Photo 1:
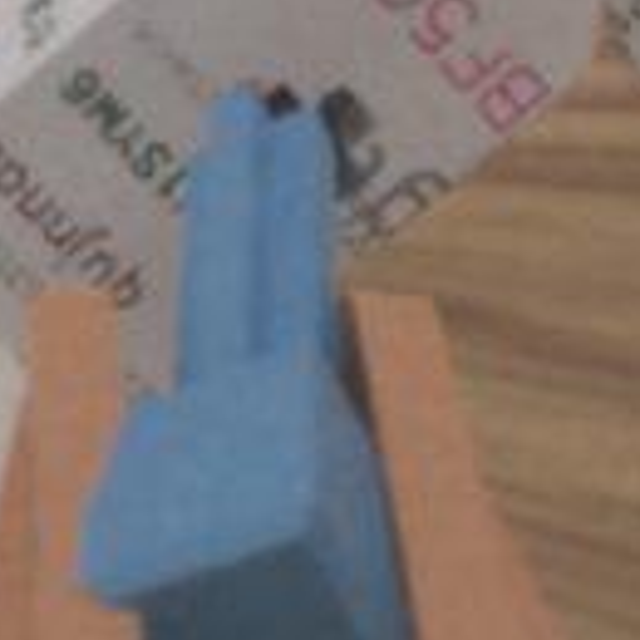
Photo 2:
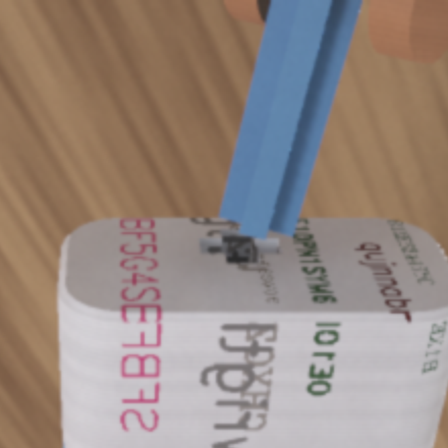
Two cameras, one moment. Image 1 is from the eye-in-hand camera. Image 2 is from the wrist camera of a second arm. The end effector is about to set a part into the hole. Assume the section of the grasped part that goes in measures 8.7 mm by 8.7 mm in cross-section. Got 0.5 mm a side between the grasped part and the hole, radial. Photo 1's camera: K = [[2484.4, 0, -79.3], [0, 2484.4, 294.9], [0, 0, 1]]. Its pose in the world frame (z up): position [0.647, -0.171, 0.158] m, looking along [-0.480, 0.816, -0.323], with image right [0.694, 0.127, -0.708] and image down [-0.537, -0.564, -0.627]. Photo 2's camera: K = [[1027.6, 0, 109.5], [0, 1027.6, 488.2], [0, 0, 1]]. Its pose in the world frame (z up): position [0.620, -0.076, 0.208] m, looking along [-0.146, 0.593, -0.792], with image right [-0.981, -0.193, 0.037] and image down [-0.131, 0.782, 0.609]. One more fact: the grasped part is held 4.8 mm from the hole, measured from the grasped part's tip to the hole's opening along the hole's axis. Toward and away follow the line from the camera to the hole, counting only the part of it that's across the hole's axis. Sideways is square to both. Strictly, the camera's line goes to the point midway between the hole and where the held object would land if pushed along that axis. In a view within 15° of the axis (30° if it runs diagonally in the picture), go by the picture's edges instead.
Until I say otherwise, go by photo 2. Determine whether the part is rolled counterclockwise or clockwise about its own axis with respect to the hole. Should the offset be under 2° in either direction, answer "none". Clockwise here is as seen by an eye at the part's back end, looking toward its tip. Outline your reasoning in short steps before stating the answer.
Across its tip, its midline runs from [220, 212] to [294, 231]
Matched to the hole, that would run from [220, 216] to [294, 227]
So it's rolled about 15° clockwise
Answer: Clockwise
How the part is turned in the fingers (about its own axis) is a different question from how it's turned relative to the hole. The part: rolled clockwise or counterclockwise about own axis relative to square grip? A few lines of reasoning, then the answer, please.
Across its tip, its midline runs from [220, 212] to [294, 231]
Square in the fingers, that would run from [228, 206] to [287, 237]
So it's rolled about 30° counterclockwise
Answer: Counterclockwise
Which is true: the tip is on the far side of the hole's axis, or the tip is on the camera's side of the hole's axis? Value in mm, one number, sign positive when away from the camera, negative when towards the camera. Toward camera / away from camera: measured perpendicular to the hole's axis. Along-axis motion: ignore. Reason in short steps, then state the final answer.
Photo 2: tip at [257, 222], hole at [240, 245]
Photo 1: tip at [260, 149], hole at [305, 151]
Let g be the gap along the axis, d the offset away from photo 2's camera, and s the offset to the right in photo 2
s ≈ 1.8 mm
In photo 2 it looks 2.8 mm out along the axis: 0.91 g + 0.42 d = 2.8
In photo 1 it looks -1.1 mm out along the axis: 0.41 g + 0.89 d + 0.21 s = -1.1
Solving: g = 4.9 mm, d = -3.9 mm
Answer: -3.9
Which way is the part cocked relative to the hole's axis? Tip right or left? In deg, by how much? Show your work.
Tip at [257, 222]
20 mm back along its center line: [306, 40]
If it were straight, that would be at [275, 36]
The difference has a component of 31.9 px right
At about 9.9 px/mm, that's 31.9 / 9.9 = 3.2 mm
Its back end leans asin(3.2 / 20) = 9° that way, so its tip points left
Answer: 9° left
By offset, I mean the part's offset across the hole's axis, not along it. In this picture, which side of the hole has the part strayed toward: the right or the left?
It has strayed toward the right.
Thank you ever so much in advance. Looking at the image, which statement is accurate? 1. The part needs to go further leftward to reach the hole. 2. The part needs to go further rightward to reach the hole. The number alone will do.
1
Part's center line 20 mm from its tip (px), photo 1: [256, 316]
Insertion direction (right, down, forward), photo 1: [0.00, -0.44, 0.90]
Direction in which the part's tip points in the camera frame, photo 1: [0.13, -0.53, 0.84]
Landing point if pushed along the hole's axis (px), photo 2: [253, 261]
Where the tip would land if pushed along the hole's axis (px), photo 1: [251, 120]
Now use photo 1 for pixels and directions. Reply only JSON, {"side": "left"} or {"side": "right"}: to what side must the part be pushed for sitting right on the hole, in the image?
{"side": "right"}
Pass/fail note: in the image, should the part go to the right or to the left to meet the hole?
To the right
